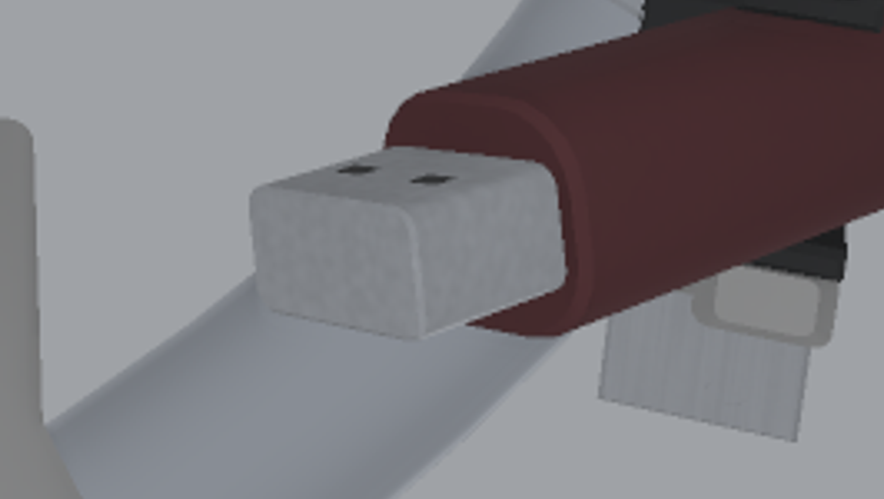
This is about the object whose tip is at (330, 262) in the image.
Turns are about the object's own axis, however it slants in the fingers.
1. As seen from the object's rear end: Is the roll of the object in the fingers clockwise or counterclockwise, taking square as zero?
Clockwise
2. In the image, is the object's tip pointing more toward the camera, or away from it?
Toward
